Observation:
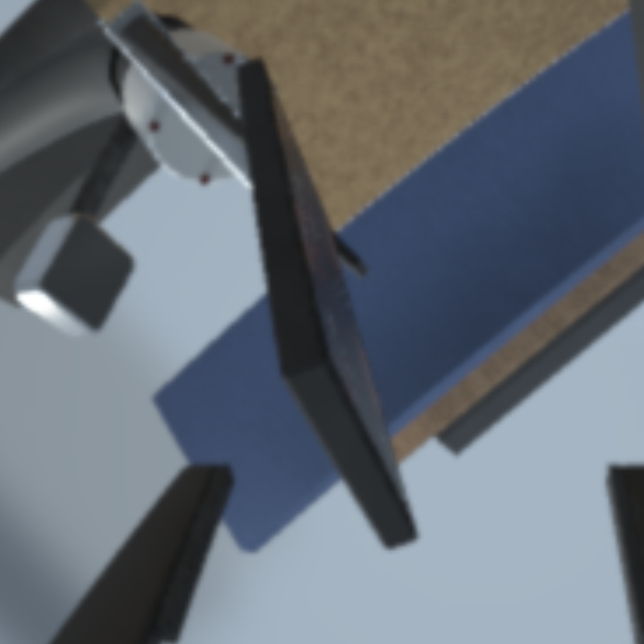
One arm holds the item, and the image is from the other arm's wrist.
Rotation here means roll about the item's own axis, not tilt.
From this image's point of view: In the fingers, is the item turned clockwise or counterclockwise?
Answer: Clockwise

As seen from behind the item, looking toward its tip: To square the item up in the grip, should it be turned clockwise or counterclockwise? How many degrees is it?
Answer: Clockwise, 15 degrees

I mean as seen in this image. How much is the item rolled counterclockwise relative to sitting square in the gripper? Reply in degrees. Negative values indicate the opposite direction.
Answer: -15
